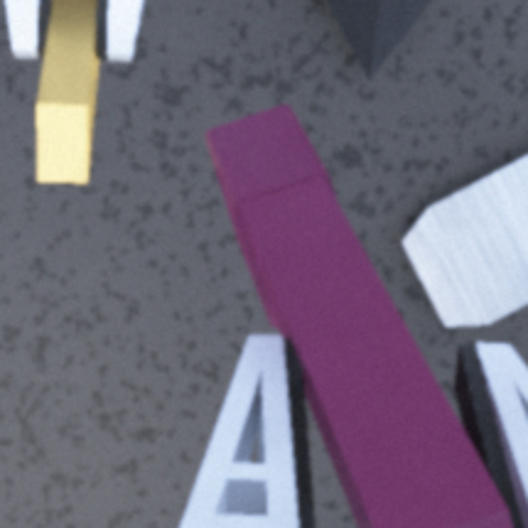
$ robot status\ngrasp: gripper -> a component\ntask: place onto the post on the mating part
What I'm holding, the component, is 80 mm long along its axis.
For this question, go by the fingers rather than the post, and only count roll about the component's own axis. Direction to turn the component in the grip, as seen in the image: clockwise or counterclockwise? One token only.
clockwise
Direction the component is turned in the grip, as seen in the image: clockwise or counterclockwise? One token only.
counterclockwise
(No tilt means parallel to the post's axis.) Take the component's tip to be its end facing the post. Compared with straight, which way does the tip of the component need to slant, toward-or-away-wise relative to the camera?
Toward the camera
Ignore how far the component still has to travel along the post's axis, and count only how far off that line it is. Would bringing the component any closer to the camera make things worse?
Yes
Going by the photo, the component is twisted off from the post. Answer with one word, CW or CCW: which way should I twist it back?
CW
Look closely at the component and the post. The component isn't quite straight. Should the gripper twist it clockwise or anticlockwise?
clockwise
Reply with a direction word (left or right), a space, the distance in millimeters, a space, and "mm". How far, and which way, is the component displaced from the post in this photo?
right 22.9 mm
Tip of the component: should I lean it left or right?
Right.
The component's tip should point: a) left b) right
b
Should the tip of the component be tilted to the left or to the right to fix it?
The tip should be tilted to the right.
